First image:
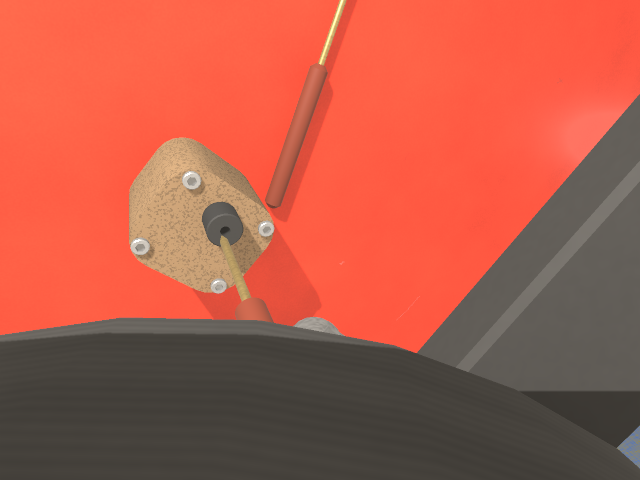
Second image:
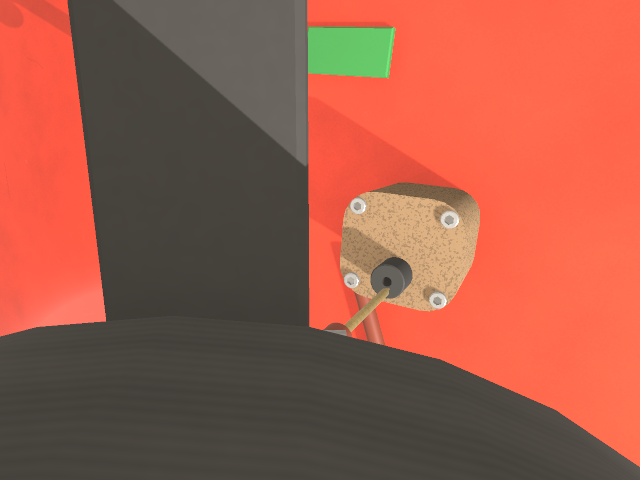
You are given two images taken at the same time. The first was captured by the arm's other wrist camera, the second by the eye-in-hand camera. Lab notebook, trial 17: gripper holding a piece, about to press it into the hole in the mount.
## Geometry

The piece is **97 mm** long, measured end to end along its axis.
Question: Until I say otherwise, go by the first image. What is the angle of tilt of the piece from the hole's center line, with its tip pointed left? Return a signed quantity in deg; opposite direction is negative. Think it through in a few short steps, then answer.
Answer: Tip at (221, 235)
30 mm back along its center line: (243, 292)
If it were straight, that would be at (243, 292)
The difference has a component of 0.0 px right
At about 4.2 px/mm, that's 0.0 / 4.2 = 0.0 mm
Its rear end leans asin(0.0 / 30) = 0° that way
=> 0
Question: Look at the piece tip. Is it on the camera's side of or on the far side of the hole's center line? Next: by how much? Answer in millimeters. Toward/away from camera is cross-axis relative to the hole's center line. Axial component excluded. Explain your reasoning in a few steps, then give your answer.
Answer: The first image: tip at (221, 235), hole at (225, 231)
The second image: tip at (388, 288), hole at (386, 281)
Let g be the gap along the axis, d the offset away from the first image's camera, and s the offset to the right in the first image
s ≈ -1.5 mm
In the first image it looks 1.0 mm out along the axis: 0.48 g + 0.88 d + 0.01 s = 1.0
In the second image it looks 1.9 mm across the axis (down is positive): -1.0 d + 0.07 s = 1.9
Solving: g = 5.8 mm, d = -2.0 mm
=> 2.0 mm to the camera's side
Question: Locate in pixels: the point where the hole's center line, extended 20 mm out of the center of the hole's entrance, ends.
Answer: (238, 263)
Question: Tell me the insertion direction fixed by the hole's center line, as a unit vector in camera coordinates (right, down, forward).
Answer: [-0.36, -0.46, 0.81]
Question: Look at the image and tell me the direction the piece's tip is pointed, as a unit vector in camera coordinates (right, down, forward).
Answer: [-0.36, -0.46, 0.81]
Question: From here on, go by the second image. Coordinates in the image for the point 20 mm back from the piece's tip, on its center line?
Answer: (365, 311)
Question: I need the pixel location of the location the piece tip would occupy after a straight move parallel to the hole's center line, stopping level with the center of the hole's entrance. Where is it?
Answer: (394, 283)
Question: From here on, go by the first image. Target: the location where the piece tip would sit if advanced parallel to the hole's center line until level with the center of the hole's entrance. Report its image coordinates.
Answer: (218, 227)
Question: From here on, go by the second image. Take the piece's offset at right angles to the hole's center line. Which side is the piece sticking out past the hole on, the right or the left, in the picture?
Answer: right
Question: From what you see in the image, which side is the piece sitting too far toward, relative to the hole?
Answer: The right
